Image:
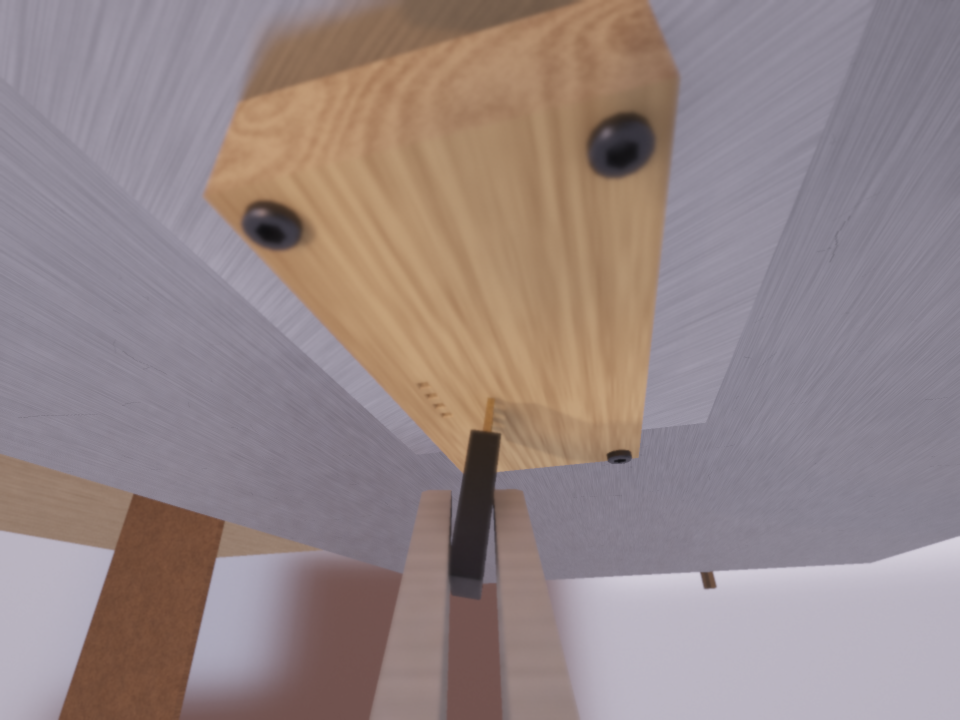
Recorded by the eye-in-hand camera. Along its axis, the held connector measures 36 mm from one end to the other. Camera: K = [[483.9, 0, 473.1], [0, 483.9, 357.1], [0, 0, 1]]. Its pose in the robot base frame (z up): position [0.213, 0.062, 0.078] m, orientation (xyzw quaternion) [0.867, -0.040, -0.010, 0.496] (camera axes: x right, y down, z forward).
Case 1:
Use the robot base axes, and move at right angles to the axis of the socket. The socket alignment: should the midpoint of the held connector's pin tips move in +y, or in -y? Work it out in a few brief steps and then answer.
Move right ≈ -11.8 mm, along [1.00, -0.09, 0.00]
Move away from the camera ≈ -6.6 mm, along [-0.09, -1.00, 0.00]
y: -11.8 × -0.09 + -6.6 × -1.0 = 7.7 mm
Answer: +y
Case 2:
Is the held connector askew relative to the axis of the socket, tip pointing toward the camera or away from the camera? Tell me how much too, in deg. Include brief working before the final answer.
If it were straight, the held connector would be seen about 67° from end-on
It's seen about 62° from end-on
Its back end leans 67 - 62 = 5° toward the camera, so its tip points away from the camera
Answer: 5° away
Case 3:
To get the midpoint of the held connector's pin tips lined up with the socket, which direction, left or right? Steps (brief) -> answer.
Tip at (490, 416), socket at (435, 401)
Gap along the axis ≈ 0.9 mm
Pushed straight in, it lands at (489, 413)
Its miss has a component of 53.8 px right
Scale that way ≈ 4.57 px/mm
Offset = 53.8 / 4.57 = 11.8 mm
Answer: left
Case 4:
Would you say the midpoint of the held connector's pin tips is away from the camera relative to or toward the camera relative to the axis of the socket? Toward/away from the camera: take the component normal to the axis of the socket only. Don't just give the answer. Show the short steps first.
Tip at (490, 416), socket at (435, 401)
Gap along the axis ≈ 0.9 mm
Pushed straight in, it lands at (489, 413)
Its miss has a component of 12.5 px away from the camera
Scale that way ≈ 1.92 px/mm
Offset = 12.5 / 1.92 = 6.5 mm
Answer: away
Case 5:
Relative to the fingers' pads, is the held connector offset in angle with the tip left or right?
right
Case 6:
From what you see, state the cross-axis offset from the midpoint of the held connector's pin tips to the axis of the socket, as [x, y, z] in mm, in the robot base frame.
[-11.1, 7.6, 0.0]
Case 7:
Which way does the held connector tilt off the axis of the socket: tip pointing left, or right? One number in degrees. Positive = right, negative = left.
+10
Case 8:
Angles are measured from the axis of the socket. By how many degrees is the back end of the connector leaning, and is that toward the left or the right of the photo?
10°, toward the left.
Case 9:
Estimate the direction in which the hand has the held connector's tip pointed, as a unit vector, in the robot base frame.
[0.16, -0.08, -0.98]
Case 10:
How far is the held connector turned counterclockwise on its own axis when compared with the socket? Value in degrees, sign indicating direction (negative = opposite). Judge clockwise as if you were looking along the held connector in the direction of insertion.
-15
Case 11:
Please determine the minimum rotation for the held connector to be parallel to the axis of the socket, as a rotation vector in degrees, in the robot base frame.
[5, 9, 0]
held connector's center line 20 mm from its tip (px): (477, 504)
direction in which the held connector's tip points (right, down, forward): [0.15, -0.81, 0.56]
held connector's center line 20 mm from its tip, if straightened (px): (493, 507)
